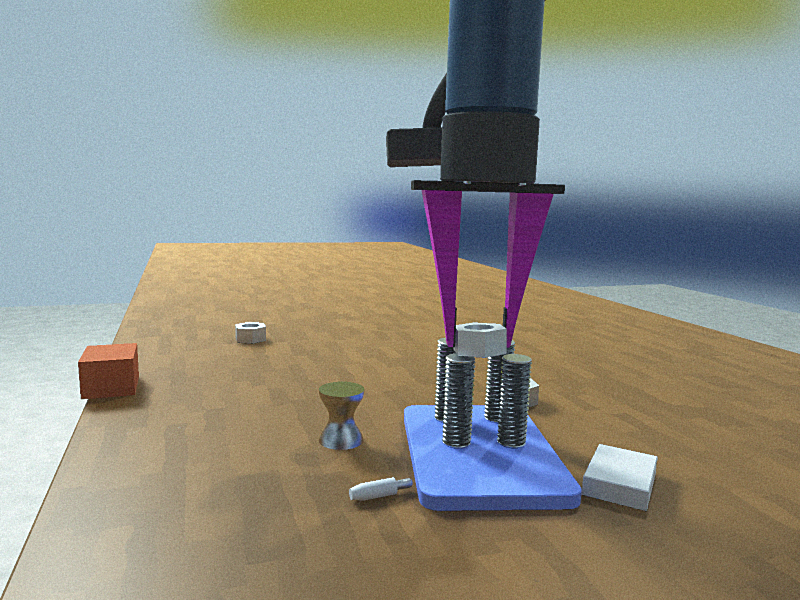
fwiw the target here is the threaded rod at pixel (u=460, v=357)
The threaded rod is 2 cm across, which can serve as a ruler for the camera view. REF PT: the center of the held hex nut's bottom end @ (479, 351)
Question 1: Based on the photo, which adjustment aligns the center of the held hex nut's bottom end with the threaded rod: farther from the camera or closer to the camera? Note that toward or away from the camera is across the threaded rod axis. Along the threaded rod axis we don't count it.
closer
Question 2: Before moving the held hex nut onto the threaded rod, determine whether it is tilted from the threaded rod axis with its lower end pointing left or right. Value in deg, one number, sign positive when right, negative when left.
3.4
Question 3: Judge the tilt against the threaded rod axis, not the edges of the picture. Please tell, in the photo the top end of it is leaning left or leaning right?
left
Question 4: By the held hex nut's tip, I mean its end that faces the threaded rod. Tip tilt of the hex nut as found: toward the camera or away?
As found, the tip is tilted 3.0° toward the camera.
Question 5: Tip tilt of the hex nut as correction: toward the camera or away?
As correction, the tip should be tilted 3.0° away from the camera.
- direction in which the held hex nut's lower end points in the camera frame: [0.02, 0.99, 0.13]
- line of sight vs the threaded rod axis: 74.0°
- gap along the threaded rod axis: 1.5 mm
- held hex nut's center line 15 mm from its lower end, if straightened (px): (480, 330)
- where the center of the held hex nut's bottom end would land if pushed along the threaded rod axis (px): (479, 354)
